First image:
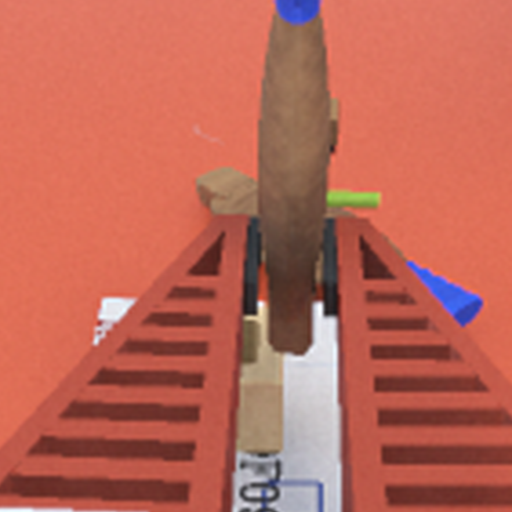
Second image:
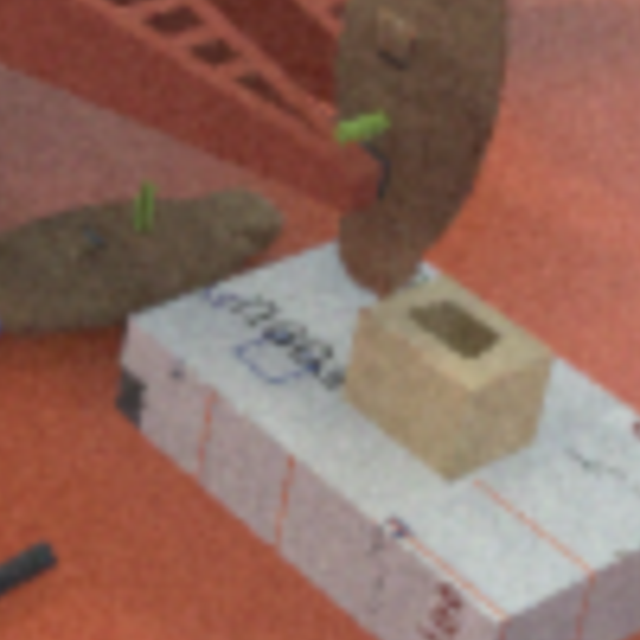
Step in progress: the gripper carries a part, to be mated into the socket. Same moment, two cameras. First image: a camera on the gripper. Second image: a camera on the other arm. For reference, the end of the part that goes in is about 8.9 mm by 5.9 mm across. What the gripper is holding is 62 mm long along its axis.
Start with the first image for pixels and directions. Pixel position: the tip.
(289, 340)
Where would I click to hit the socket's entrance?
(232, 340)
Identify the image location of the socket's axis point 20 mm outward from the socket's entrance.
(231, 214)
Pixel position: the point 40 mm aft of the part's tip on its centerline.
(296, 55)
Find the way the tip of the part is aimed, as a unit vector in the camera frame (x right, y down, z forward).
[-0.06, 0.85, 0.52]
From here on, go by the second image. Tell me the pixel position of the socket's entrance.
(456, 328)
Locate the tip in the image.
(376, 281)
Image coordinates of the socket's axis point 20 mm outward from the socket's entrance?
(490, 172)
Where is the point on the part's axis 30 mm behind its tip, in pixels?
(423, 41)
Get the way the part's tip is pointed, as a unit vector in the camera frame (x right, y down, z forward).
[-0.12, 0.92, 0.38]
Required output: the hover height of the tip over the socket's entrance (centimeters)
0.49 cm
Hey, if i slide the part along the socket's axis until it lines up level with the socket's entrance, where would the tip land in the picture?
(368, 318)
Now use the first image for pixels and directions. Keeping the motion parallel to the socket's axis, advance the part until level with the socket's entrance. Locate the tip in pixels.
(289, 370)
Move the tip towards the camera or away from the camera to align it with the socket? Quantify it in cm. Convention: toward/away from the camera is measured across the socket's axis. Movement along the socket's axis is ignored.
away, 0.63 cm
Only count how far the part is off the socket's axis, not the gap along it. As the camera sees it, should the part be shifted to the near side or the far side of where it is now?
the far side
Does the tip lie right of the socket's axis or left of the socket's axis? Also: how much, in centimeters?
right, 0.75 cm
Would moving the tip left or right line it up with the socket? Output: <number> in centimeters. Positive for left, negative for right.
0.75
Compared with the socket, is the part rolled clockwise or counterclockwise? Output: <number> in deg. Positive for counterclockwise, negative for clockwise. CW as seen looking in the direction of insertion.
0.0
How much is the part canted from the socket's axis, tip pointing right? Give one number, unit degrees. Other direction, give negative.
0.0
